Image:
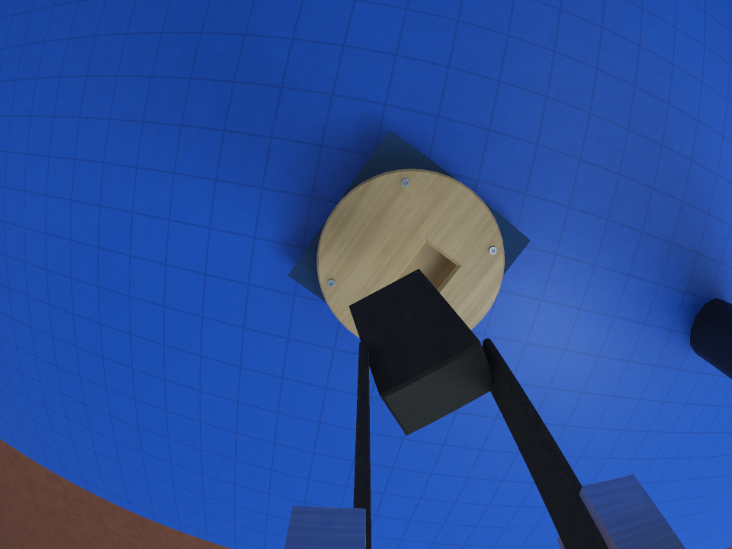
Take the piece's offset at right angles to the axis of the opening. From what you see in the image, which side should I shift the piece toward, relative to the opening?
The right
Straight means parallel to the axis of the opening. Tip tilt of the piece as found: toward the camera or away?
As found, the tip is tilted 9.5° toward the camera.
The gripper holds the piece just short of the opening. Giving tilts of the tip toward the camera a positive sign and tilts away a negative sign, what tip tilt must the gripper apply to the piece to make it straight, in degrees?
-9.5°
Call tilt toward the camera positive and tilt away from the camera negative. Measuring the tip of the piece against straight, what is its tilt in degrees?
+9.5°
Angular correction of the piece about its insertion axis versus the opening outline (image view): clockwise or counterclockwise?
counterclockwise
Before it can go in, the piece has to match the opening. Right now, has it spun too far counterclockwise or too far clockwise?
clockwise
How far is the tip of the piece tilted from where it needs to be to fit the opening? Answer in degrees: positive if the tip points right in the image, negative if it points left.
-12.1°
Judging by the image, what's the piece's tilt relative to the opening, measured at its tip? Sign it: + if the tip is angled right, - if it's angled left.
-12.1°
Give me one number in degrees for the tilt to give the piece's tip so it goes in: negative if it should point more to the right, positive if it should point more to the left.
-12.1°
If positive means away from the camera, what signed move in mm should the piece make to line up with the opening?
+8 mm
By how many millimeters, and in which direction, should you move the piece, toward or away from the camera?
8 mm away from the camera
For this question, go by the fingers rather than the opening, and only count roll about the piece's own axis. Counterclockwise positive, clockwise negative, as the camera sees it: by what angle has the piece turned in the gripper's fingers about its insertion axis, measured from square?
26.0°
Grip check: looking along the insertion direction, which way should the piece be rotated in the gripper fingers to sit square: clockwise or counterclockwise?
Clockwise
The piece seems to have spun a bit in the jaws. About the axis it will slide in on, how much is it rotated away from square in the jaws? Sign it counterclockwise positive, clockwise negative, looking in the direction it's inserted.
26.0°
